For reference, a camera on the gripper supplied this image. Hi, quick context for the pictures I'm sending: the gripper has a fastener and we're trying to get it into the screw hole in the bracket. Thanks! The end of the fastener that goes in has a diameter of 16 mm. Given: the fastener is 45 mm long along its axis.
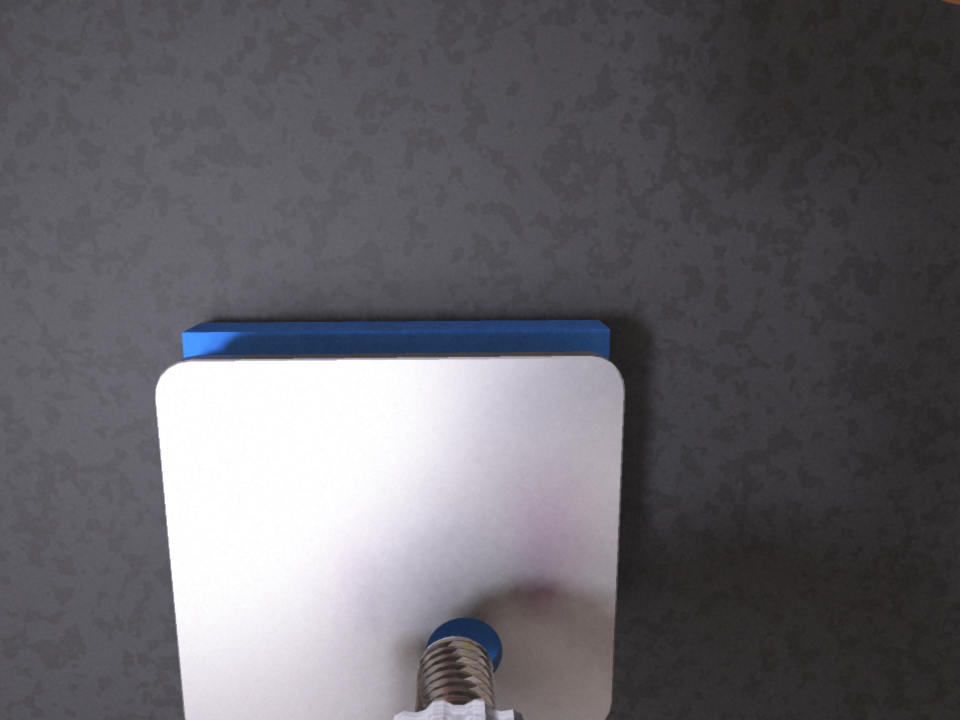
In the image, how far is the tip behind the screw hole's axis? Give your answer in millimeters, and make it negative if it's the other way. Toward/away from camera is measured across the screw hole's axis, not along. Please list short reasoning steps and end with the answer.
Tip at (455, 666), screw hole at (464, 652)
Gap along the axis ≈ 3.2 mm
Pushed straight in, it lands at (454, 657)
Its miss has a component of 5.0 px away from the viewer
Scale that way ≈ 4.21 px/mm
Offset = 5.0 / 4.21 = 1.2 mm
Answer: 1.2
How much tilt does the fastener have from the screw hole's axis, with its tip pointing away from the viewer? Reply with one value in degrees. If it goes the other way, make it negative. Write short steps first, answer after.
Tip at (455, 666)
10 mm back along its center line: (455, 699)
If it were straight, that would be at (455, 696)
The difference has a component of 3.2 px away from the viewer
At about 4.49 px/mm, that's 3.2 / 4.49 = 0.7 mm
Its back end leans asin(0.7 / 10) = 4° that way, so its tip points toward the viewer
Answer: -4
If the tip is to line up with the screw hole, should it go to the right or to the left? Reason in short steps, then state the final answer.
Tip at (455, 666), screw hole at (464, 652)
Gap along the axis ≈ 3.2 mm
Pushed straight in, it lands at (454, 657)
Its miss has a component of 9.5 px to the left
Scale that way ≈ 4.69 px/mm
Offset = 9.5 / 4.69 = 2.0 mm
Answer: right
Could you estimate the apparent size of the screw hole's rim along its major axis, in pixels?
77
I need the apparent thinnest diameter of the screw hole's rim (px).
69
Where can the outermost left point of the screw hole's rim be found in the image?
(425, 654)
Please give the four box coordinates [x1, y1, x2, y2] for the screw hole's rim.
[426, 617, 502, 686]
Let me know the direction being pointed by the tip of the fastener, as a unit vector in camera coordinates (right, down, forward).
[-0.05, -0.28, 0.96]
